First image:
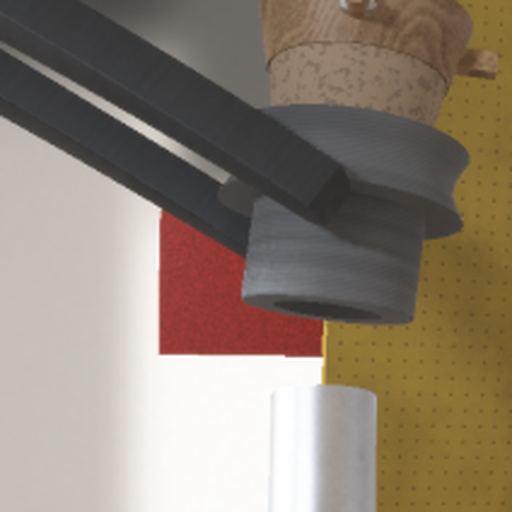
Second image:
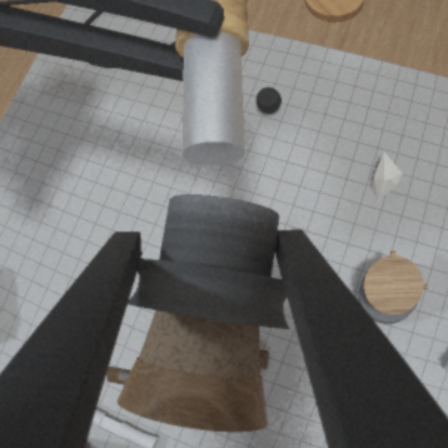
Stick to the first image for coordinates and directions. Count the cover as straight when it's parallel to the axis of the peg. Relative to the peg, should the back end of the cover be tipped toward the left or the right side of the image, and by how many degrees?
Toward the left side, 6 degrees
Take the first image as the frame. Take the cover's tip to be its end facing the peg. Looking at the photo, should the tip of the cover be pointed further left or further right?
It should be pointed further right.
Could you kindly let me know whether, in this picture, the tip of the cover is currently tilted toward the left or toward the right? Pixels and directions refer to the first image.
The tip is tilted toward the left.
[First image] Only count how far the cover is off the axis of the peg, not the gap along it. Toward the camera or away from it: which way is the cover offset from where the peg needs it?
Away
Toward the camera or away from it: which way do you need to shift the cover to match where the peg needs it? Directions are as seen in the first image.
Toward
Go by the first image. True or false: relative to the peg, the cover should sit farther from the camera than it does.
False
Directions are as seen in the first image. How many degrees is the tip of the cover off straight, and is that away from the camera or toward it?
10°, away from the camera
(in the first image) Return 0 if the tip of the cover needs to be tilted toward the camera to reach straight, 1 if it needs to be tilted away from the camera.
0
